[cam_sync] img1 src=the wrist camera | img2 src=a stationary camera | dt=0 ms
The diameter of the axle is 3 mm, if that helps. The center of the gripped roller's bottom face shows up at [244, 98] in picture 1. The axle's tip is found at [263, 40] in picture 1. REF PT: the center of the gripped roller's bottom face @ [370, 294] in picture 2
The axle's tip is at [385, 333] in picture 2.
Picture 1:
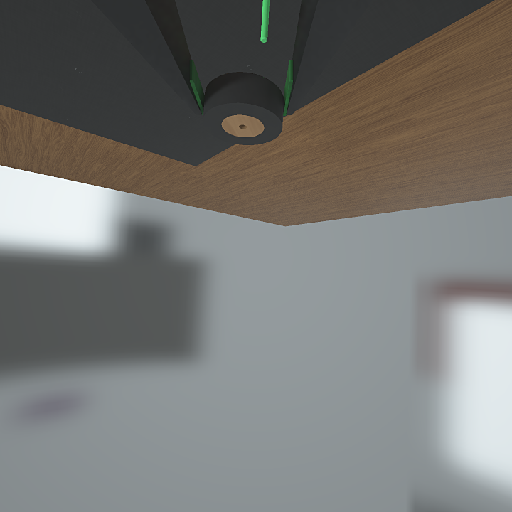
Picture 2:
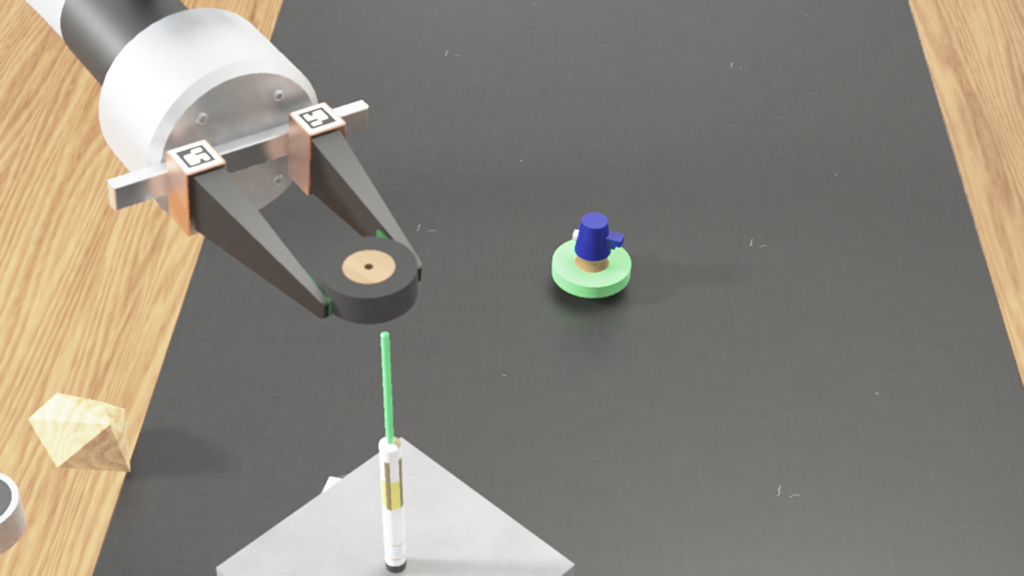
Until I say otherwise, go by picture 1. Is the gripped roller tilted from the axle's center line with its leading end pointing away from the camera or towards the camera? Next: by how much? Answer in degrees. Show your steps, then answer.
Leading end at [244, 98]
10 mm back along its center line: [243, 120]
If it were straight, that would be at [243, 120]
The difference has a component of 0.0 px away from the camera
At about 1.2 px/mm, that's 0.0 / 1.2 = 0.0 mm
Its tail end leans asin(0.0 / 10) = 0° that way
Final answer: 0°
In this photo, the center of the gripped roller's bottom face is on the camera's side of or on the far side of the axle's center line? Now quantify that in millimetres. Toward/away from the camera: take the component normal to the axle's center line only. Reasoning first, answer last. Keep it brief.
Picture 1: leading end at [244, 98], axle at [263, 40]
Picture 2: leading end at [370, 294], axle at [385, 333]
Let g be the gap along the axis, d the offset away from picture 1's camera, and s the offset to the right in picture 1
s ≈ -7.1 mm
In picture 1 it looks 21.3 mm out along the axis: 0.75 g + 0.66 d + 0.02 s = 21.3
In picture 2 it looks 14.9 mm out along the axis: 0.75 g - 0.59 d + 0.32 s = 14.9
Solving: g = 25.6 mm, d = 3.4 mm
Final answer: Far side, 3.4 mm
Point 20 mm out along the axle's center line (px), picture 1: [261, 83]
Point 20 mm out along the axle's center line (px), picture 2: [383, 294]
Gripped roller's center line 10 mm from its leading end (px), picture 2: [369, 273]
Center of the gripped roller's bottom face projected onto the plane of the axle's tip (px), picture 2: [373, 345]
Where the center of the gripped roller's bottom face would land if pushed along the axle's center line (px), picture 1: [247, 45]
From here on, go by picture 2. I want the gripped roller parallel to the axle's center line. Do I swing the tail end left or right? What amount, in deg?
0°
